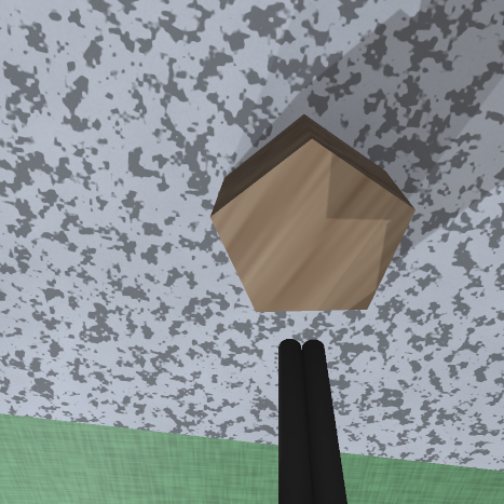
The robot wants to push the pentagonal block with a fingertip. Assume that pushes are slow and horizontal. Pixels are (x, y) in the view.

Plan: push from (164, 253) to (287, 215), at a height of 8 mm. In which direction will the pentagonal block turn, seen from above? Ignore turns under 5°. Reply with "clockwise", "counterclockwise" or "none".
none
